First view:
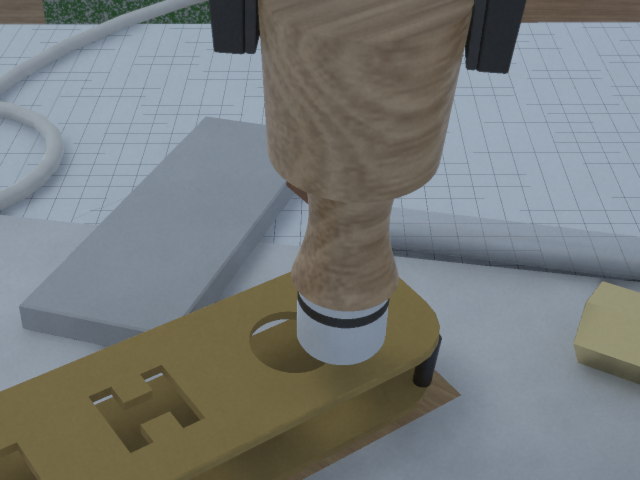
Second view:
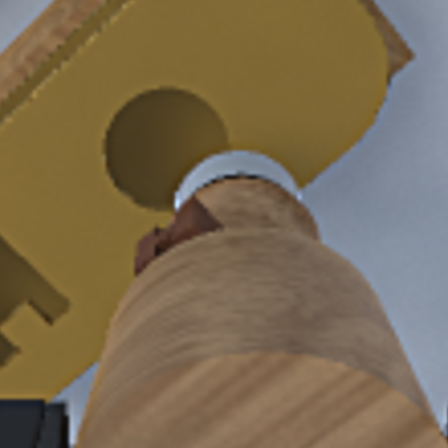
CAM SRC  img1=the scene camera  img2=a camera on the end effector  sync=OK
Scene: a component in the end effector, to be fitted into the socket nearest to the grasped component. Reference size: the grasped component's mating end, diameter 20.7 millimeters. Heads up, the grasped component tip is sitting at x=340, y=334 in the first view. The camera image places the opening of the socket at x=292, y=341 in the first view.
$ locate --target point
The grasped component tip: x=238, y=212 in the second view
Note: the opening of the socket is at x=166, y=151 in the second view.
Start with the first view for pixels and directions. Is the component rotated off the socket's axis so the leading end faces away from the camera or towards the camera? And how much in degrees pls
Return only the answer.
0°

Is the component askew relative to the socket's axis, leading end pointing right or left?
right

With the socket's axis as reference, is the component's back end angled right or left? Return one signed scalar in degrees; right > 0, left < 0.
-4

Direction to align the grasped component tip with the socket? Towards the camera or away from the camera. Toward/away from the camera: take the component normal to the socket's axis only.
away

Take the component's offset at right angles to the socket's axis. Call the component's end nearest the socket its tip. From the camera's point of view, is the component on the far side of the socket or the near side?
The near side

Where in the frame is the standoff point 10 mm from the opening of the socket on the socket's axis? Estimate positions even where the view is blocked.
x=295, y=311

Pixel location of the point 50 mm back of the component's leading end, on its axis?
x=353, y=158

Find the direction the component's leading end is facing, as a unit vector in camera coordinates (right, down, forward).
[-0.04, 0.77, 0.64]

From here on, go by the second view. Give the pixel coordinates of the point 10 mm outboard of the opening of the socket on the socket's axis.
x=169, y=171

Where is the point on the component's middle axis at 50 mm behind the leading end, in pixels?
x=248, y=353

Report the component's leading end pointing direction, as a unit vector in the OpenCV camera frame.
[0.00, -0.53, 0.85]

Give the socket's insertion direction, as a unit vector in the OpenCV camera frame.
[-0.06, -0.53, 0.85]

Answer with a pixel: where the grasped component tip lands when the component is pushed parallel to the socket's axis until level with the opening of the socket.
x=232, y=189

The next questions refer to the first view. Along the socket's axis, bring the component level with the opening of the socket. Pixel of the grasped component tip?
x=335, y=367

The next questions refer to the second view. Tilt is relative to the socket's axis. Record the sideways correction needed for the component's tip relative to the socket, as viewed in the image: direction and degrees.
Left, 4°

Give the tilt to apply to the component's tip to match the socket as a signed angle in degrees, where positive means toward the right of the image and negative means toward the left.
-4°
